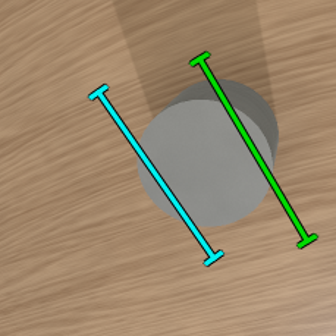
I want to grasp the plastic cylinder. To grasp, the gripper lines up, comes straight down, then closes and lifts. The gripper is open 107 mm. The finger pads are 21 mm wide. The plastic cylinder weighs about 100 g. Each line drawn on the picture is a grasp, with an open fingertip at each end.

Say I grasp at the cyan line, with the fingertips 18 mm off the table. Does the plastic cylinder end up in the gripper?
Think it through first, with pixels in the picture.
Open fingertips: (98, 92) and (213, 258)
Way in: clear.
The fingers overlap it by 22 mm from their tips.
They meet a corner or a slope.
That's too steep for friction to hold.
Answer: No
